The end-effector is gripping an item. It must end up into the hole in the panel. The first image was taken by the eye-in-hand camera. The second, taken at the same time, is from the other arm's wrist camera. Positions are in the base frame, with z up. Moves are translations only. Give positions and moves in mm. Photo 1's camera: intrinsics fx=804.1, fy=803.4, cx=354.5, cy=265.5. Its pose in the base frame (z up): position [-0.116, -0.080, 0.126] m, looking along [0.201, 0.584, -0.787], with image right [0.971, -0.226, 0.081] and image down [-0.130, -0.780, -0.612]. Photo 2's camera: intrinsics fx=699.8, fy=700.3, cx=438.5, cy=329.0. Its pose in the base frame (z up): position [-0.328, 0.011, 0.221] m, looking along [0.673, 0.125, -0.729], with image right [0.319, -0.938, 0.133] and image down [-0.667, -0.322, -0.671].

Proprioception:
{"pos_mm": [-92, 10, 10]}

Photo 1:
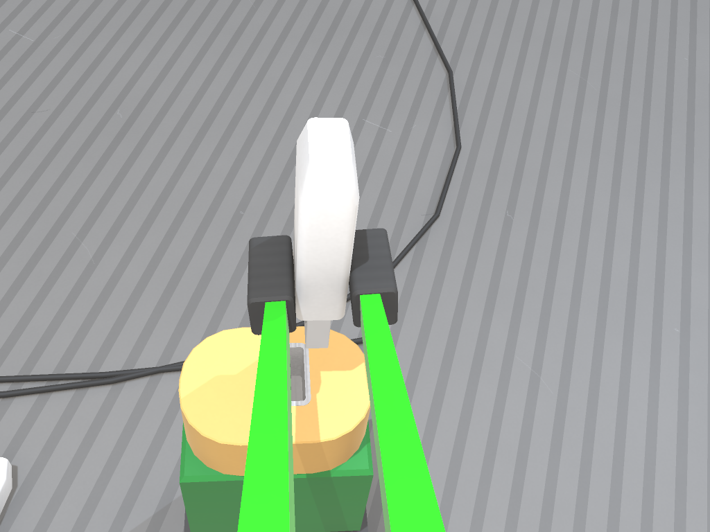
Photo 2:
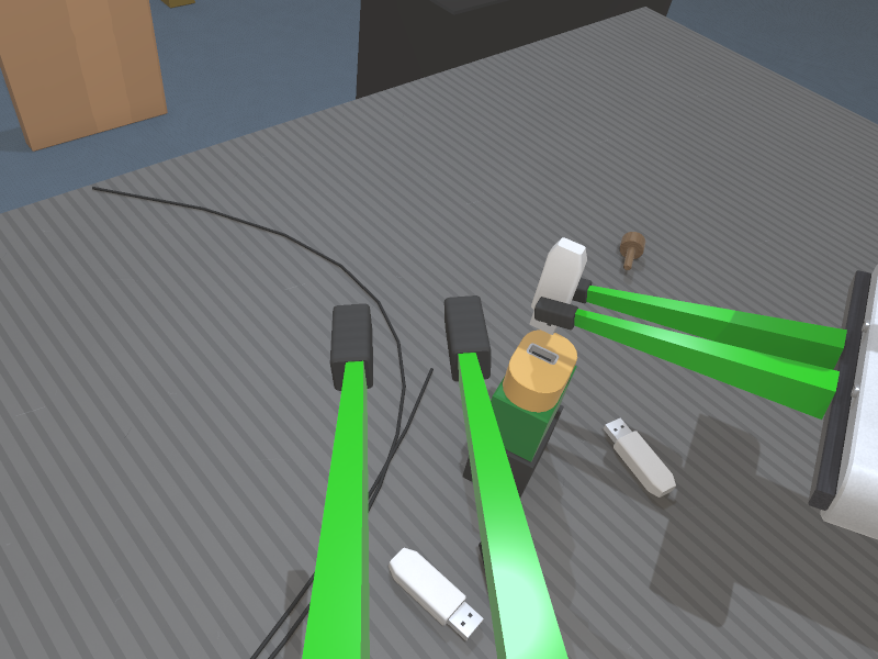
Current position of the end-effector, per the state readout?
[-92, 10, 10]
